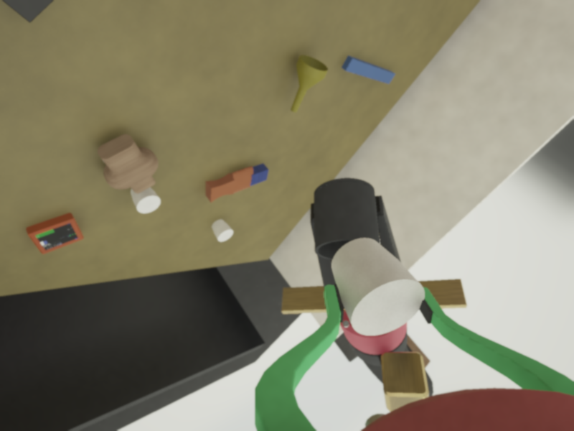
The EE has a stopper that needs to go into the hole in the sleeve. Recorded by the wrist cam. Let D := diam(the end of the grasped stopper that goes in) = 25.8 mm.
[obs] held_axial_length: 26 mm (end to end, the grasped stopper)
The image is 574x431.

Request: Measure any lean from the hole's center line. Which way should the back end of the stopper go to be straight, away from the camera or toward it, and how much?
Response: Away from the camera, 27 degrees.
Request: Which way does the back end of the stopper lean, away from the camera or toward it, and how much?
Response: Toward the camera, 27 degrees.
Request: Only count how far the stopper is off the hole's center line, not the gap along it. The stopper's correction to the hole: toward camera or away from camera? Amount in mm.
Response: Away from camera, 13 mm.
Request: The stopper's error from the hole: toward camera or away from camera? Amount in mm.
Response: Toward camera, 13 mm.
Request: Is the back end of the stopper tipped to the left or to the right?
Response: right
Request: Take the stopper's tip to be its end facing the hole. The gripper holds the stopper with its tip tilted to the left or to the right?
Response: The tip is tilted to the left.
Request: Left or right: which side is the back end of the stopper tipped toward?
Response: Right
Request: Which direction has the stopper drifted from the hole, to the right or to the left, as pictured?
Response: It has drifted to the right.
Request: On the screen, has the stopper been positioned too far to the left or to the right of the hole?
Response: It has been positioned too far to the right.
